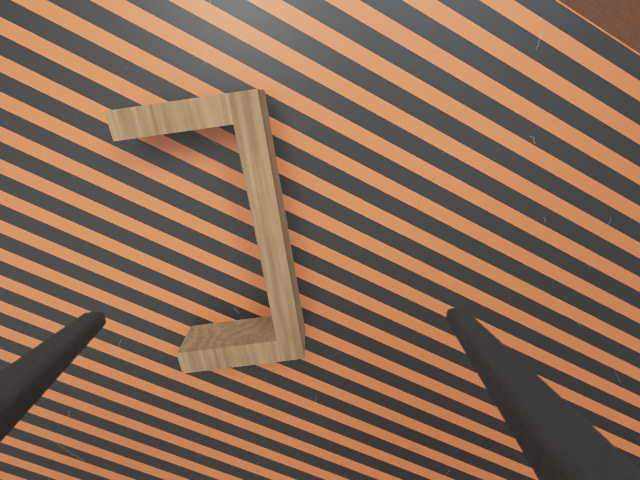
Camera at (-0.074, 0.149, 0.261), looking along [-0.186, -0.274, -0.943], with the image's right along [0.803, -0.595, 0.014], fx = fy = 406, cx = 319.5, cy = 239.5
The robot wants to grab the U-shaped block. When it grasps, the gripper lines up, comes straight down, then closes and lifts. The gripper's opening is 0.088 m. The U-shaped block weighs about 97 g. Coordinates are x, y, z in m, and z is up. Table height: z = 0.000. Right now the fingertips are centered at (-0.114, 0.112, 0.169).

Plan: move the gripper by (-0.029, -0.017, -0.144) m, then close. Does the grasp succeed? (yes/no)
yes
